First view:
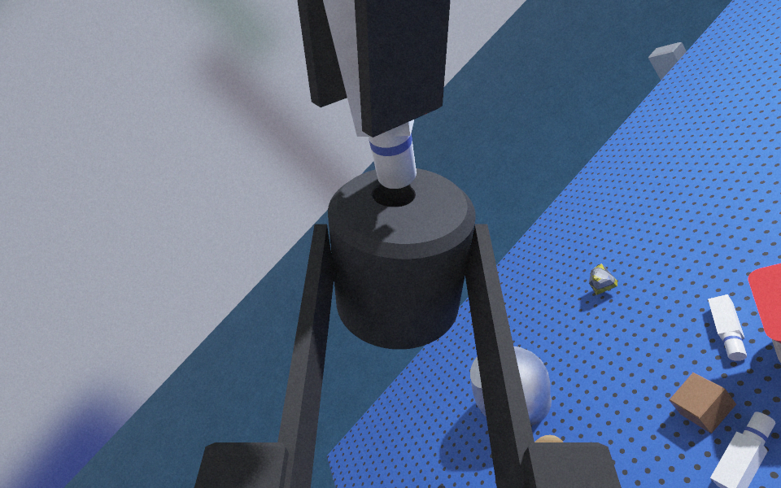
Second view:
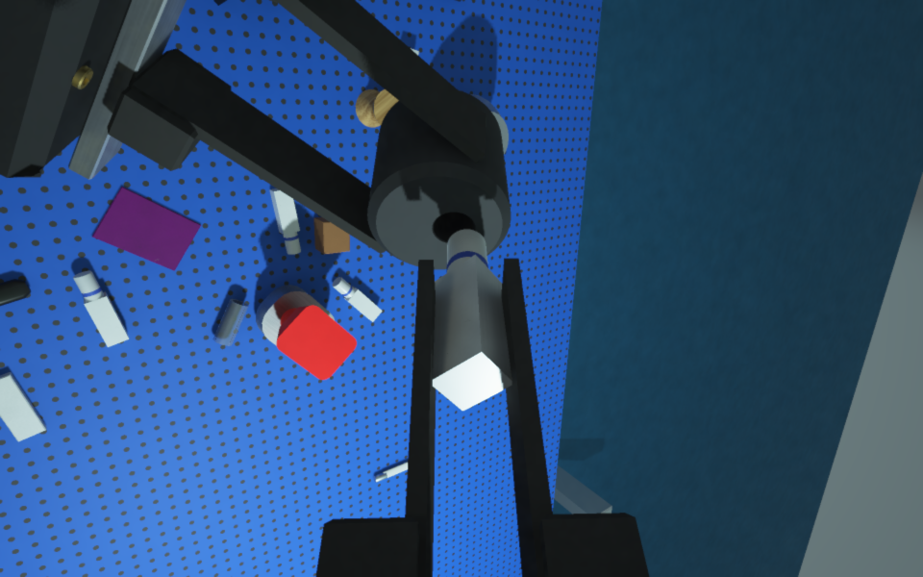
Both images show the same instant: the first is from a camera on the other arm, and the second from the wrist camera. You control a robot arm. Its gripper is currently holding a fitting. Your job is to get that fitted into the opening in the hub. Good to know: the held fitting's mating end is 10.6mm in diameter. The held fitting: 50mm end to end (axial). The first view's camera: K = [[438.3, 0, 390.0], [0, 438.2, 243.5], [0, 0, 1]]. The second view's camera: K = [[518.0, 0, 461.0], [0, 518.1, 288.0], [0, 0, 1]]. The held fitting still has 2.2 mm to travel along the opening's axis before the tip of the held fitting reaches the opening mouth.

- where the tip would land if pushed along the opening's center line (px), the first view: (396, 182)
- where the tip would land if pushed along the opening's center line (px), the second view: (466, 239)
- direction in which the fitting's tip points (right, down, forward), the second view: [-0.01, -0.60, 0.80]

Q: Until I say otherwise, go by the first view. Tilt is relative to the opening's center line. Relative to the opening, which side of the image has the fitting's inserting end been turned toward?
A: Right

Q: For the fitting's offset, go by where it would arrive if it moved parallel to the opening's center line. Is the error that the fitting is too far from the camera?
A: Yes

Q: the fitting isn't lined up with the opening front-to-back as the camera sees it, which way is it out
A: back, away from the camera
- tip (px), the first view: (397, 175)
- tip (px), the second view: (466, 245)

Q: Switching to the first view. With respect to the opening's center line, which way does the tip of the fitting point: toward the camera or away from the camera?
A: away

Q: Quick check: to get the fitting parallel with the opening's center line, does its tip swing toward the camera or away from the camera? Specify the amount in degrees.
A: toward, 9°
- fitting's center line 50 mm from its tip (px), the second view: (471, 382)
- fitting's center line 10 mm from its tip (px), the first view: (391, 146)
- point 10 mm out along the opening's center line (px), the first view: (394, 160)
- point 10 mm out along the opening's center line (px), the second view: (454, 255)
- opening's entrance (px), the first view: (393, 193)
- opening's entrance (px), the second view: (453, 228)

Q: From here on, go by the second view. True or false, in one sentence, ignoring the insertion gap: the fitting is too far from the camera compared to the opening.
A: True, it is too far from the camera.

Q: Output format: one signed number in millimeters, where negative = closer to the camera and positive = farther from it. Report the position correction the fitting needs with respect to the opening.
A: -4
